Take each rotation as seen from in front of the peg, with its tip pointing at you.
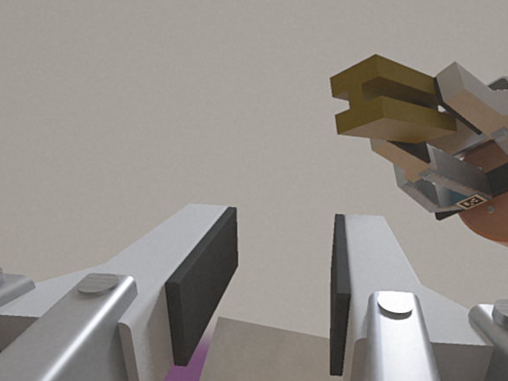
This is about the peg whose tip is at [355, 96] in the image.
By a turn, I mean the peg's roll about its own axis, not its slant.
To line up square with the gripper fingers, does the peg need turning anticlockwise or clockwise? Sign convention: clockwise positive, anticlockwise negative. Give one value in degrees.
-16.3

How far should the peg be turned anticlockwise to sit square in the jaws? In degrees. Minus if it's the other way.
16.3
